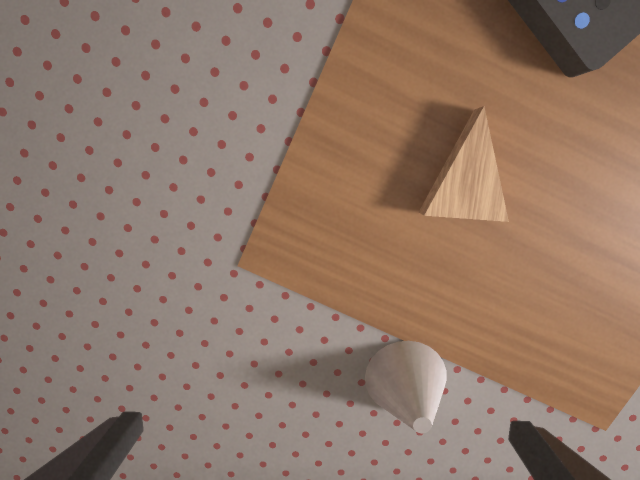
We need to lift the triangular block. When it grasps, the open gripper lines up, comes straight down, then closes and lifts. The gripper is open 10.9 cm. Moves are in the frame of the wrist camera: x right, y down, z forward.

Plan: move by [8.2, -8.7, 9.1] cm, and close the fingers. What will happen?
A finger catches its edge, and pushes it aside.
